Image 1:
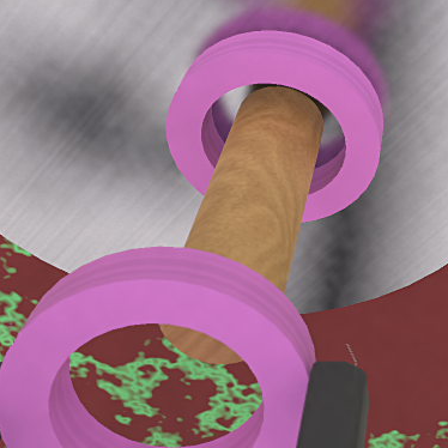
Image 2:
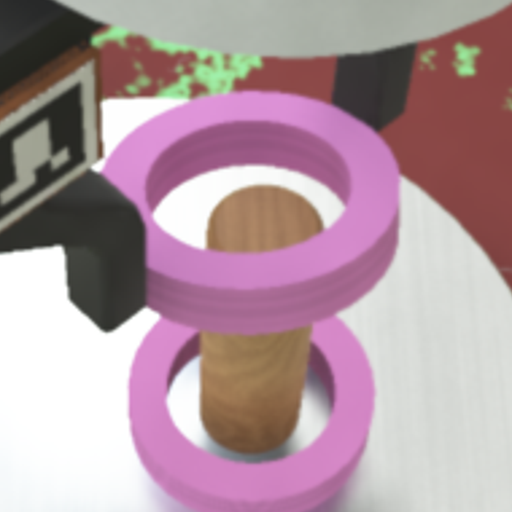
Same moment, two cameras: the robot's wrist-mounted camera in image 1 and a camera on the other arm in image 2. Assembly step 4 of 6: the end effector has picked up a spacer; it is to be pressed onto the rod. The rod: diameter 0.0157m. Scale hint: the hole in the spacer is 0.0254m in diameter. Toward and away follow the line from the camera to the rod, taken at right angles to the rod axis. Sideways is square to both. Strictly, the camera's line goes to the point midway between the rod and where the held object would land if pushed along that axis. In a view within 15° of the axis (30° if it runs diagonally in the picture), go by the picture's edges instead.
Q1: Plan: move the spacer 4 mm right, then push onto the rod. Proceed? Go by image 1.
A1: Not yet. Tilt the spacer's tail end 14 deg away from the camera, pivoting on its leading end. Then make that move, and push it straight on.
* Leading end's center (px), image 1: (171, 370)
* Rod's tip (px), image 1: (214, 331)
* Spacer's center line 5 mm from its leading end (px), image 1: (163, 395)
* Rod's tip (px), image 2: (266, 226)
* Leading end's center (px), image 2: (250, 230)
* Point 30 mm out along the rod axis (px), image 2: (279, 79)
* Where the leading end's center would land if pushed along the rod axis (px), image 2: (248, 253)
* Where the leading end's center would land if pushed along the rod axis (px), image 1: (182, 339)
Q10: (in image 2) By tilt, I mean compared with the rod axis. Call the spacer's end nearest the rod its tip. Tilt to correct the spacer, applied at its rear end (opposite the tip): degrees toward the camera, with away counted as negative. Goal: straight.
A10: 13°
